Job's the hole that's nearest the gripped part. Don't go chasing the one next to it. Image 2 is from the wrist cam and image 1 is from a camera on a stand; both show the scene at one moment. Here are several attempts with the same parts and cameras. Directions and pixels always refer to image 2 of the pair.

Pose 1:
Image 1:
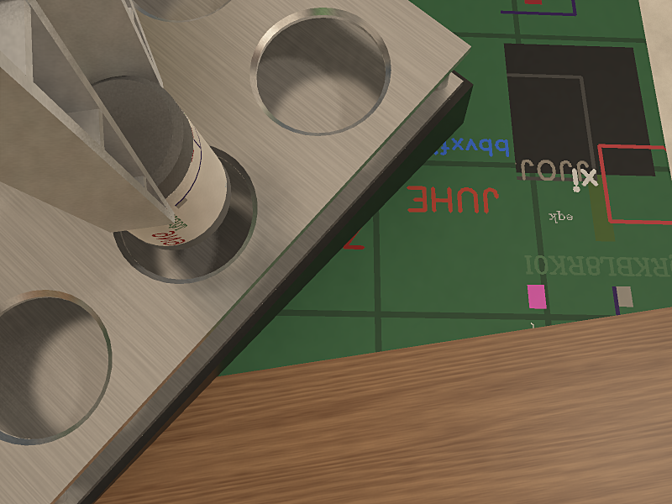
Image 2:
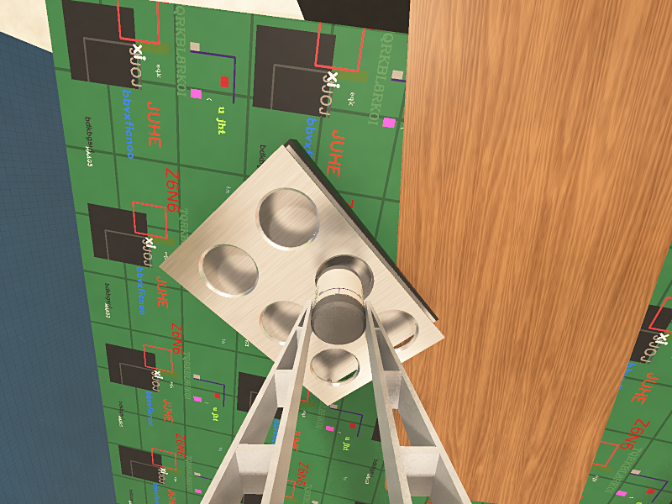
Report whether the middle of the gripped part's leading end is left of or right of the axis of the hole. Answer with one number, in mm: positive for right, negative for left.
-4.0

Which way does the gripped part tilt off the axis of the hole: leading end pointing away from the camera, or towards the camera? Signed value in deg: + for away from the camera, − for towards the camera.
-4

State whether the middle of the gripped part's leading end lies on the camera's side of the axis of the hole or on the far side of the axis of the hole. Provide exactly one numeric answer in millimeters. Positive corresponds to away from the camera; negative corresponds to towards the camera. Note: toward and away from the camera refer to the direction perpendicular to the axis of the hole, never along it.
0.8

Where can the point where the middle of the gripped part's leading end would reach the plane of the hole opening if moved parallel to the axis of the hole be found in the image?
[339, 282]

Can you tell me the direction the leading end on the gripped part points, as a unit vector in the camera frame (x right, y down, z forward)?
[0.01, -0.45, 0.89]

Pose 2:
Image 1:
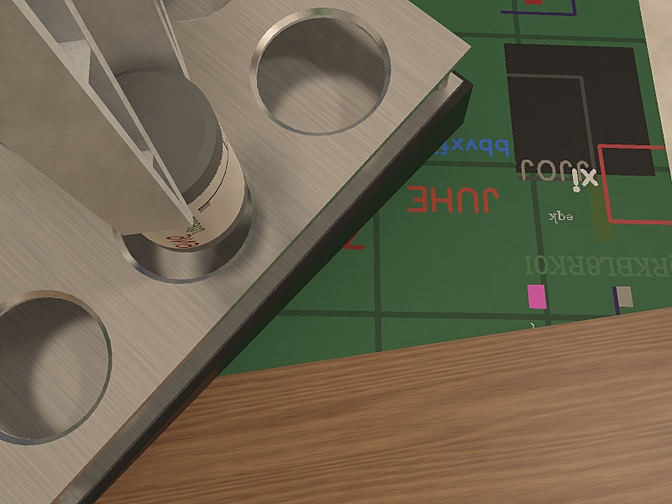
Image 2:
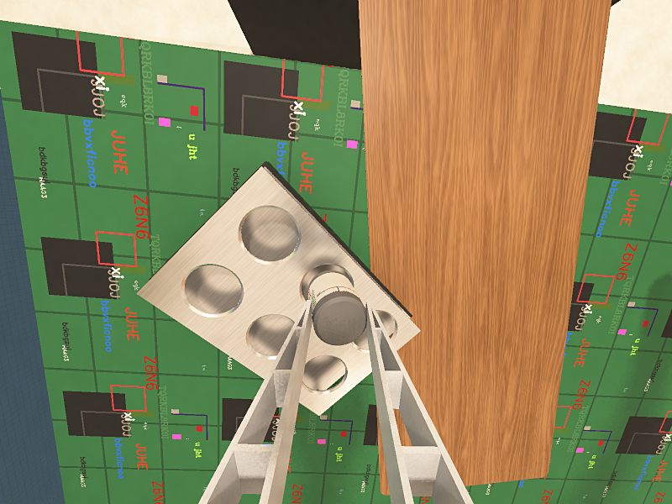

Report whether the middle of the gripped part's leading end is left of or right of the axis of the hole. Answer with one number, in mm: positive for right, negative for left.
1.4

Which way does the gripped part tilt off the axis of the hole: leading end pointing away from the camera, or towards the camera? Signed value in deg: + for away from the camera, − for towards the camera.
0

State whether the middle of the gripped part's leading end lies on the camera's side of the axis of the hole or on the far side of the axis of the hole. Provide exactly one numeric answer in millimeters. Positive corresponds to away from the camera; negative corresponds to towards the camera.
-4.8

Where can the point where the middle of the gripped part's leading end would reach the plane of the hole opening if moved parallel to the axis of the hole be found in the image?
[327, 283]

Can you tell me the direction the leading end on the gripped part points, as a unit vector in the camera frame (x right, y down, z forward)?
[-0.19, -0.31, 0.93]
